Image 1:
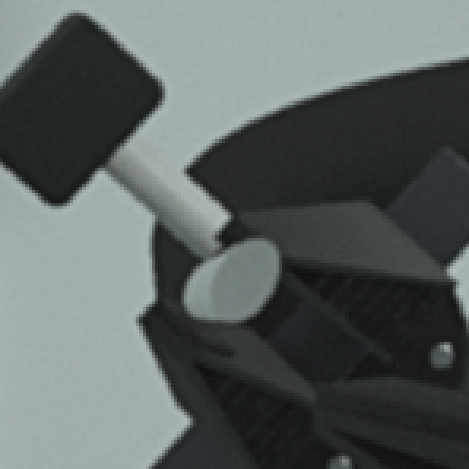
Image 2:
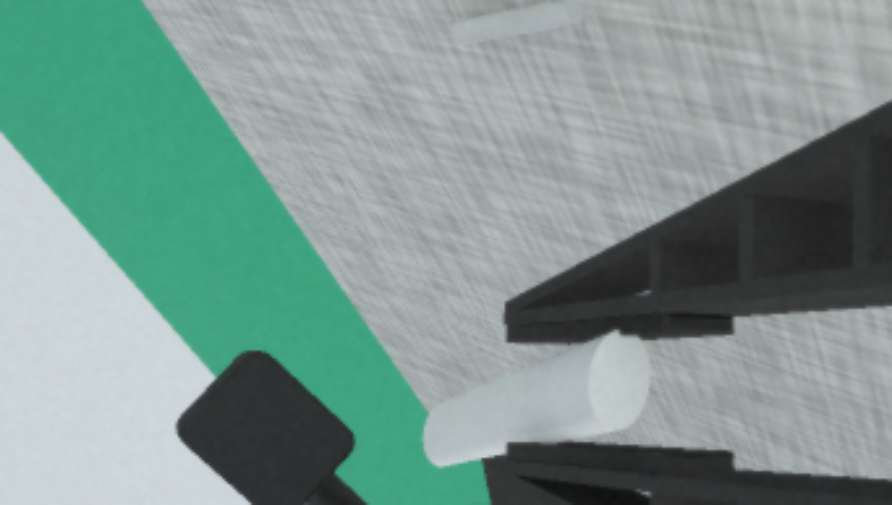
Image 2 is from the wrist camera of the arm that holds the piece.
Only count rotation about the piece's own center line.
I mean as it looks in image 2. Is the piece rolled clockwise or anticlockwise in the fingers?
clockwise
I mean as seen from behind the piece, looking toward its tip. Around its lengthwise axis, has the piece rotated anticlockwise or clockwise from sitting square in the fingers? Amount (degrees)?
clockwise, 11°
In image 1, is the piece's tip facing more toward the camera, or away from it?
toward
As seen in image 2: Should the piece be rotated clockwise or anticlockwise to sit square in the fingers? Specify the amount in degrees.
anticlockwise, 11°
